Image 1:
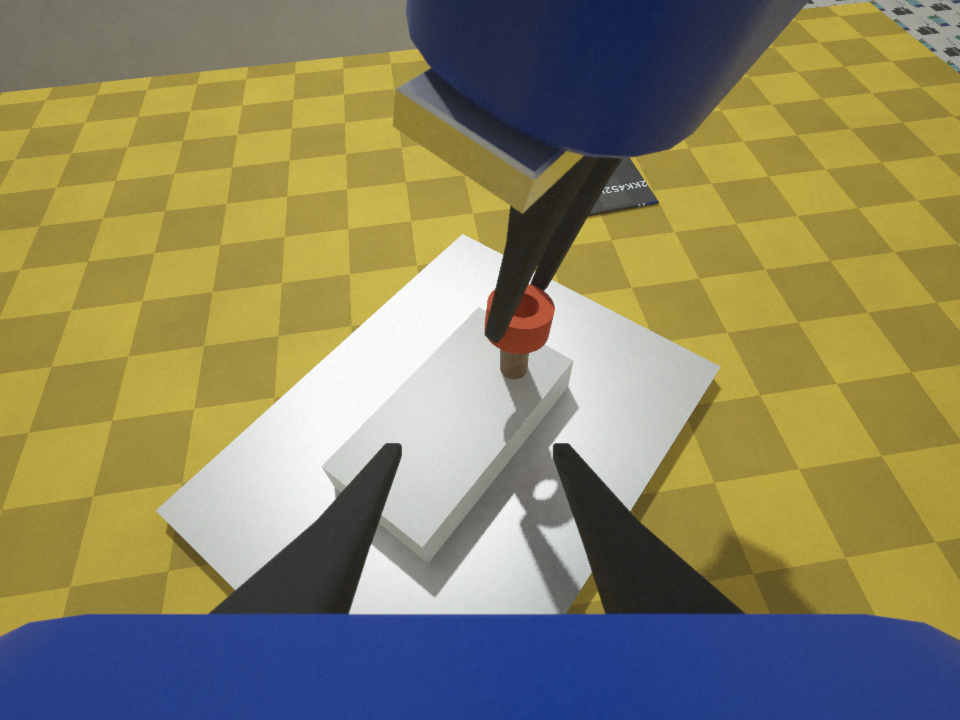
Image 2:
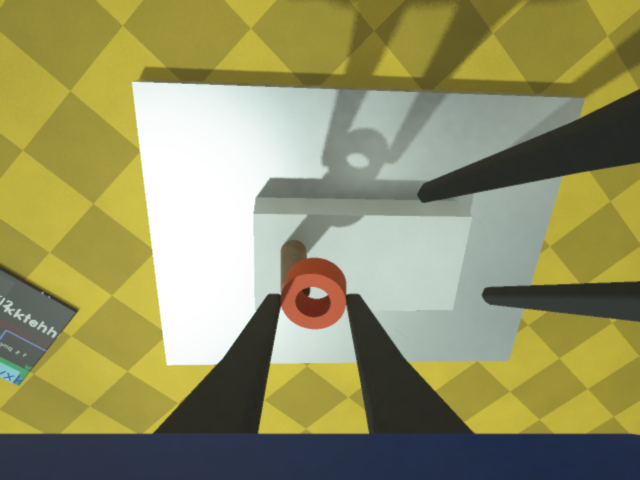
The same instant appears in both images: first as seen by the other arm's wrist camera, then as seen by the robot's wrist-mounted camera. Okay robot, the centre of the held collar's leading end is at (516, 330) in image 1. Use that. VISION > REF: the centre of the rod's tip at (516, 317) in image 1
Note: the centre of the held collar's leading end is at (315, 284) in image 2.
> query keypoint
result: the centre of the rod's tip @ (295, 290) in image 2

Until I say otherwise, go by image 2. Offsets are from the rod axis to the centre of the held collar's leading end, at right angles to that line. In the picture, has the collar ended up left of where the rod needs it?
No
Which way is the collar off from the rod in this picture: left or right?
right
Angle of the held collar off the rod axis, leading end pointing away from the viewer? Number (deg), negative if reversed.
1.2
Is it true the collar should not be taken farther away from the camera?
No
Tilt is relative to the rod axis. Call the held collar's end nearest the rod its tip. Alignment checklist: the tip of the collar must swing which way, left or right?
left
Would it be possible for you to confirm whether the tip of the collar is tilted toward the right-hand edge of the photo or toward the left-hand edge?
It is tilted toward the right-hand edge.
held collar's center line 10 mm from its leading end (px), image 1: (520, 306)
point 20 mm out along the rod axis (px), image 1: (518, 274)
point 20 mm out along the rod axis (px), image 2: (297, 327)
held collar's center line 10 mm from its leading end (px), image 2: (313, 301)
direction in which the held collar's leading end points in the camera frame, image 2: [0.09, -0.42, 0.90]
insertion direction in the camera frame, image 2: [-0.07, -0.43, 0.90]
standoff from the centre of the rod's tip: 3.3 mm
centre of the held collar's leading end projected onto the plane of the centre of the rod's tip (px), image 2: (315, 279)
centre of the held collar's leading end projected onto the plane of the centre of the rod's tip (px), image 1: (516, 337)
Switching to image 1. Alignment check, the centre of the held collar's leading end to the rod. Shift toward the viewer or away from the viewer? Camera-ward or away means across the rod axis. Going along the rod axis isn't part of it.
away
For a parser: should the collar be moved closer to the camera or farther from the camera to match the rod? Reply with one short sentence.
It should be moved farther from the camera.
